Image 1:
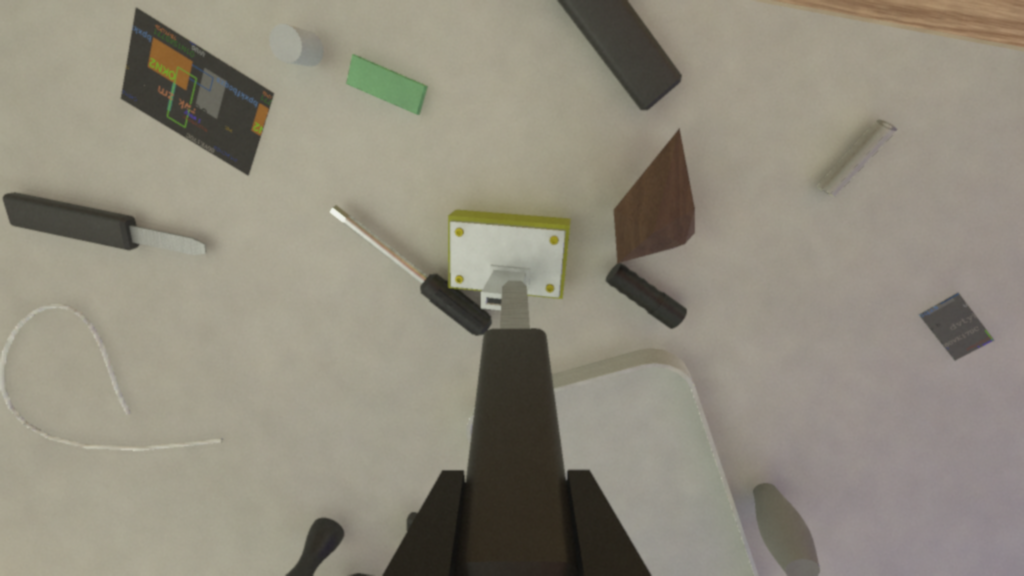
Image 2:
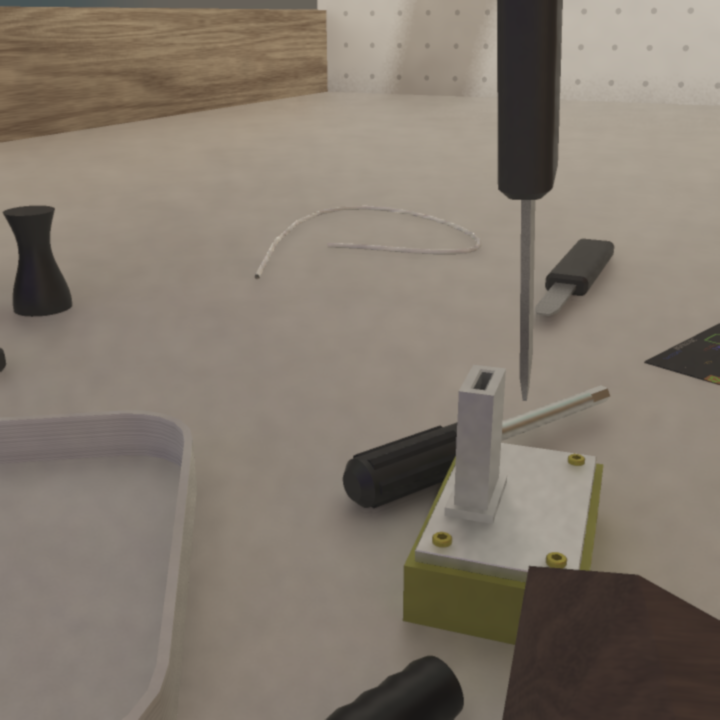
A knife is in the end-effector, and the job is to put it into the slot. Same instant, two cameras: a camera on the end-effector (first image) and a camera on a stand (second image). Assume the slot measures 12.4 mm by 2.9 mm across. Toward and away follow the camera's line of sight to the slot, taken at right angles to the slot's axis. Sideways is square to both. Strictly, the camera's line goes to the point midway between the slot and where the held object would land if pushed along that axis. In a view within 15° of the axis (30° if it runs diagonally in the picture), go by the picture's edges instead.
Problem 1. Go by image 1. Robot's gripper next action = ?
Tilt the knife's rear end 9° to the left, pivoting on its tip. Roll it 3° clockwise, as seen from its rear end. Shift the knife 3 mm to the left and 14 mm away from the viewer. Then slide it straight in.
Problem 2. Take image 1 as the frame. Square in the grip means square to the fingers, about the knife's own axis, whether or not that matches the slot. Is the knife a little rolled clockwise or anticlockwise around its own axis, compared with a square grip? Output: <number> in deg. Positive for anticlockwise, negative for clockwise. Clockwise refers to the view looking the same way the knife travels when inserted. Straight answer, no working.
0
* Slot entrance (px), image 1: (499, 302)
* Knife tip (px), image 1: (514, 281)
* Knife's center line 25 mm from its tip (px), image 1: (514, 304)
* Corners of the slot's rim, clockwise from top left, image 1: (486, 298), (511, 300), (511, 306), (486, 303)
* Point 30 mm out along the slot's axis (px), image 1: (486, 330)
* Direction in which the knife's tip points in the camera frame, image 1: [0.00, -0.41, 0.91]
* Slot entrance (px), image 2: (483, 379)
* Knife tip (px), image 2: (525, 394)
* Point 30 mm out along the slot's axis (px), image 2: (489, 266)
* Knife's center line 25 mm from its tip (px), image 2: (527, 301)
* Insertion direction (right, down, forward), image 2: [0.01, 0.93, 0.37]
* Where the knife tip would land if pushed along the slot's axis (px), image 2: (525, 396)
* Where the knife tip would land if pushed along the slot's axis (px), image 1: (514, 280)
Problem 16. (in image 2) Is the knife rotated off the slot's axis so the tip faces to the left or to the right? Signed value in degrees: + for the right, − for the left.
3
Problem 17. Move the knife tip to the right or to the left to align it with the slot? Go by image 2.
Left
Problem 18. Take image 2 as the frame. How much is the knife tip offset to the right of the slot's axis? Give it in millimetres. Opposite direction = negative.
11
